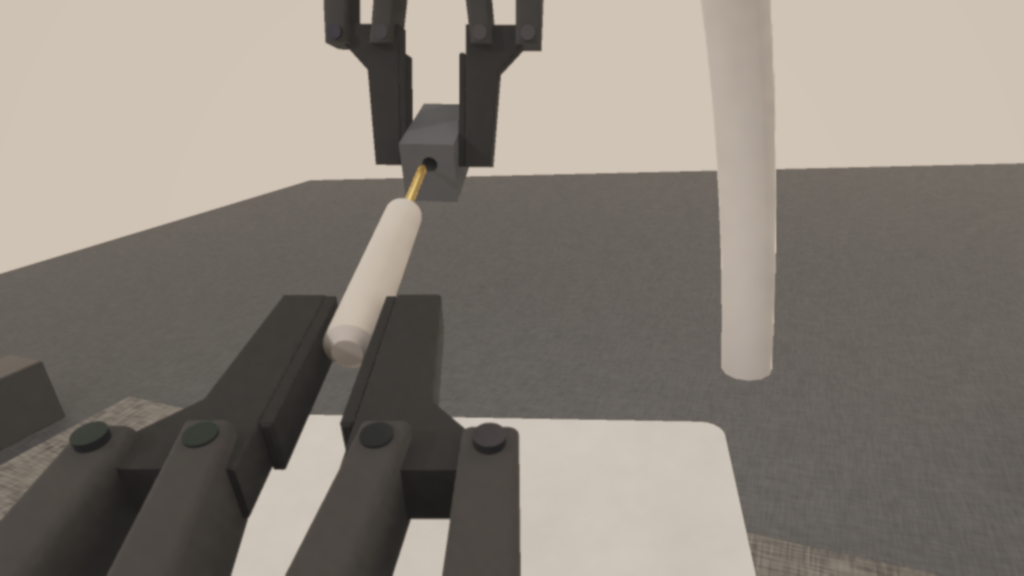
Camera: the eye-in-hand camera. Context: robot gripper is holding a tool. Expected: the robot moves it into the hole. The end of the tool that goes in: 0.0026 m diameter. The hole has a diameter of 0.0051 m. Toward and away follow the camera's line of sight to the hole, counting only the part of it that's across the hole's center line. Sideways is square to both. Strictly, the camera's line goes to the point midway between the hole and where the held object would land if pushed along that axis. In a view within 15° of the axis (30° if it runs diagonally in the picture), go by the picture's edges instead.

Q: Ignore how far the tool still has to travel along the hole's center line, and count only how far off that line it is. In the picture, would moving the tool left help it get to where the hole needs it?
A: No
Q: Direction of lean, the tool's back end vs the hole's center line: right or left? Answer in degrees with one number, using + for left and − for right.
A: -2
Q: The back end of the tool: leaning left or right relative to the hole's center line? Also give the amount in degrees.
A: Right, 2°
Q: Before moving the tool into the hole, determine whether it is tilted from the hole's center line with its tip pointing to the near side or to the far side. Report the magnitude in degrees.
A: Far side, 6°
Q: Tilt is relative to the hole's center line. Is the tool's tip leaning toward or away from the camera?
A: It's leaning away from the camera.
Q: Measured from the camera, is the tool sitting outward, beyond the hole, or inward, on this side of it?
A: Outward
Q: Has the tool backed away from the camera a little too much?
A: Yes
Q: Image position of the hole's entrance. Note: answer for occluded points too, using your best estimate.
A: (429, 164)
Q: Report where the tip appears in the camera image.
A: (423, 165)
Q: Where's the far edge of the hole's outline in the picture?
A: (426, 171)
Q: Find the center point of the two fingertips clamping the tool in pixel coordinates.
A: (364, 315)
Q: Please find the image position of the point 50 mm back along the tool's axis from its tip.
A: (396, 232)
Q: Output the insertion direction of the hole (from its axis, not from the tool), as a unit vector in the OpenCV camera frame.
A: [0.08, -0.57, 0.82]
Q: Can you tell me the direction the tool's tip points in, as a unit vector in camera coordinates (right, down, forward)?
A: [0.01, -0.51, 0.86]
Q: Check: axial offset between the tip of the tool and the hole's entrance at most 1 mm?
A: Yes
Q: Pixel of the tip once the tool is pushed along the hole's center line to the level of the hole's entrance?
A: (424, 165)
